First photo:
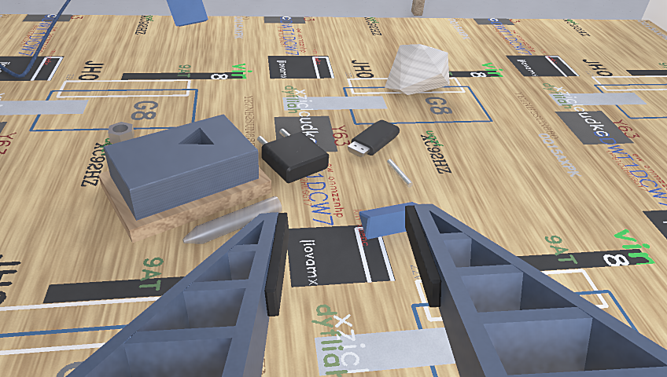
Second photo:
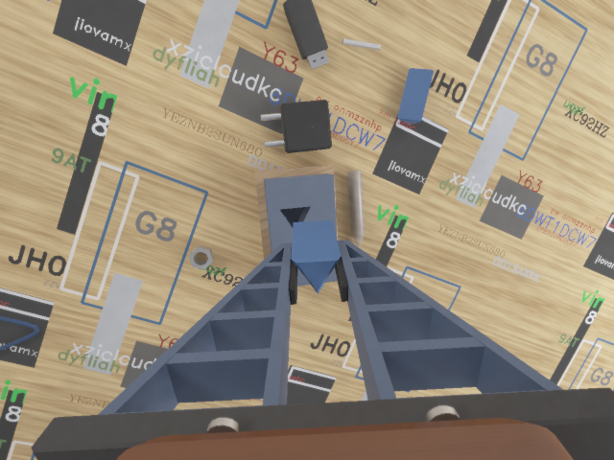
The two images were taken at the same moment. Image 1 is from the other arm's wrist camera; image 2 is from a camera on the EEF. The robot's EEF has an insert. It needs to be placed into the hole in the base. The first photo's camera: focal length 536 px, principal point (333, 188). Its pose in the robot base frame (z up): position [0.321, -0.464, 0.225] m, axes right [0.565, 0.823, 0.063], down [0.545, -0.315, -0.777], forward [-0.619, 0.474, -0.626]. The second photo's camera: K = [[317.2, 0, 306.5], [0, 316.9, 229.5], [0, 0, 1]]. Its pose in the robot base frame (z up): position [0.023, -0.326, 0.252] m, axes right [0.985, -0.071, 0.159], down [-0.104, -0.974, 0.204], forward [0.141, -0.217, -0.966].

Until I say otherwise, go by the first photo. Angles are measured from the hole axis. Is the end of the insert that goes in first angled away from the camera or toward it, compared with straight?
toward

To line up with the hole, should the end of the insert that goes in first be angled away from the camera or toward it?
away

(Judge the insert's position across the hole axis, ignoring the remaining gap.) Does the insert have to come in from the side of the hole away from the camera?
Yes

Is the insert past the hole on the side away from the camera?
Yes

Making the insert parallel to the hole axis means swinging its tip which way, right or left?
left

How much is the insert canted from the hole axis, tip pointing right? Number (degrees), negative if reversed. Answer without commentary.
13
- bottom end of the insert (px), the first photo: (193, 21)
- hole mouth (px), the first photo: (197, 138)
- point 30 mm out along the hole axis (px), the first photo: (192, 96)
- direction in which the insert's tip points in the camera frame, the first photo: [0.17, 0.78, 0.60]
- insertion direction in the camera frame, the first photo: [-0.06, 0.78, 0.63]
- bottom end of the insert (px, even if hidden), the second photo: (313, 230)
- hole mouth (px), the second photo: (295, 216)
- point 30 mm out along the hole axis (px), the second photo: (302, 224)
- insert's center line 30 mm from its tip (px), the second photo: (315, 261)
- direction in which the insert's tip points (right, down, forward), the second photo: [-0.02, -0.39, 0.92]
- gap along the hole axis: 74.5 mm
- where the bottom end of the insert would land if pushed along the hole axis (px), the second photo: (294, 208)
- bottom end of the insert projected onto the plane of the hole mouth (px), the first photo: (205, 135)

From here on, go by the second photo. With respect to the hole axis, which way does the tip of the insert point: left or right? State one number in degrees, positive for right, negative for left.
8
